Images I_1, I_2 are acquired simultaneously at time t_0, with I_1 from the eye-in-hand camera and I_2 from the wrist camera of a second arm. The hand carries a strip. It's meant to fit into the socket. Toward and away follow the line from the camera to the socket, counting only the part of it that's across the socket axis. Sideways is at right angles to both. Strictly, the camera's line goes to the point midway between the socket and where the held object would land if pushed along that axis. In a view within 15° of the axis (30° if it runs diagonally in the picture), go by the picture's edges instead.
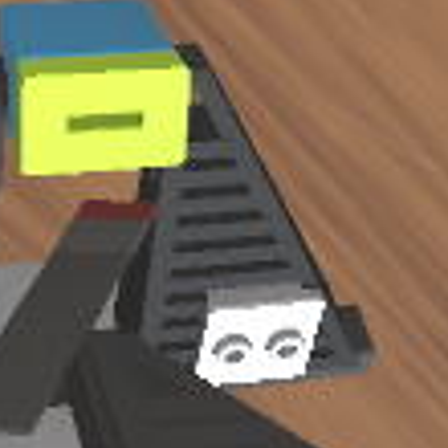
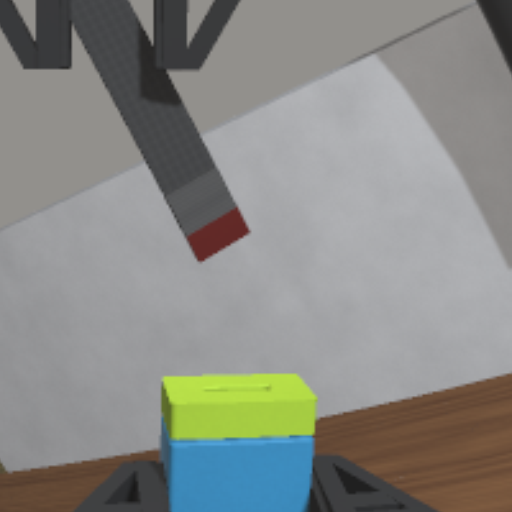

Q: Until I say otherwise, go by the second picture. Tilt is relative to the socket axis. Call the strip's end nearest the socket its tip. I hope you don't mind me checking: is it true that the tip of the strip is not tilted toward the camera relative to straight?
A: Yes
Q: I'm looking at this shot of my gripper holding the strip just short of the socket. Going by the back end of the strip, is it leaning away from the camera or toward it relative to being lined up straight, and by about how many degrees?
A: Toward the camera, 7.1°
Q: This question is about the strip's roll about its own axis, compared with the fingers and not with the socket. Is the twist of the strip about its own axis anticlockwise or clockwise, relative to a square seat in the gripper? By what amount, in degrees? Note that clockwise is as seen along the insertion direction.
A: anticlockwise, 15.1 deg
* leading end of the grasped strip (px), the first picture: (121, 204)
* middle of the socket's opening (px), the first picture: (105, 122)
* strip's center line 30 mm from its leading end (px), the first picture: (24, 365)
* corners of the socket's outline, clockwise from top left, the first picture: (68, 117), (143, 112), (142, 127), (67, 132)
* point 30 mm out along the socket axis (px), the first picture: (166, 251)
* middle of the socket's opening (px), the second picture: (237, 388)
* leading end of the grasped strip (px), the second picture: (224, 247)
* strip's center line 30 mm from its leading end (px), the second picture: (119, 47)
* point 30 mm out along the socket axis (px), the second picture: (243, 170)
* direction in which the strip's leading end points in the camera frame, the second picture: [0.47, 0.88, 0.09]
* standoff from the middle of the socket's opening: 20 mm
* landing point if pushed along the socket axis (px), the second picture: (220, 388)
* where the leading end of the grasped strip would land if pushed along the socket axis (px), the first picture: (85, 124)
